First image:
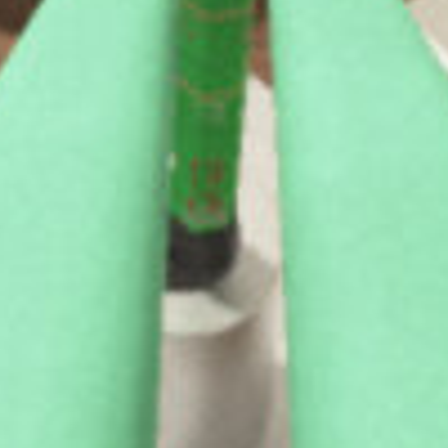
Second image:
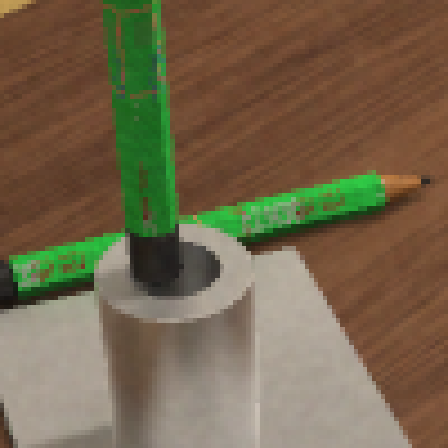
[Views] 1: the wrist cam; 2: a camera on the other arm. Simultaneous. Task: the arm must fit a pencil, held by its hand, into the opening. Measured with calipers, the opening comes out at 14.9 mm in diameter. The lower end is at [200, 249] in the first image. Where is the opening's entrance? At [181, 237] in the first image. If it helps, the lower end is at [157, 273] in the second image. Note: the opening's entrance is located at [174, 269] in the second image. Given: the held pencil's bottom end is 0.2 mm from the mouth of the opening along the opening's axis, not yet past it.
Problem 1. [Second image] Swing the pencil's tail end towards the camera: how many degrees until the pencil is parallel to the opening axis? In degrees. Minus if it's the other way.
-1
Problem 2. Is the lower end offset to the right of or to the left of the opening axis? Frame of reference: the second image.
left
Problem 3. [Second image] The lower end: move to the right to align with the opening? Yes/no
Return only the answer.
yes
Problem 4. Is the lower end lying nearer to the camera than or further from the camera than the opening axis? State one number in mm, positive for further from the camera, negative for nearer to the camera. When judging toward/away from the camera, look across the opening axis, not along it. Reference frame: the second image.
-1.1
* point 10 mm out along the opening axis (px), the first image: [182, 190]
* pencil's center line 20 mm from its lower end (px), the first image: [207, 153]
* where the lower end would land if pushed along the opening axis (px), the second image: [157, 274]
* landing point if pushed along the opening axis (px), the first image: [200, 250]
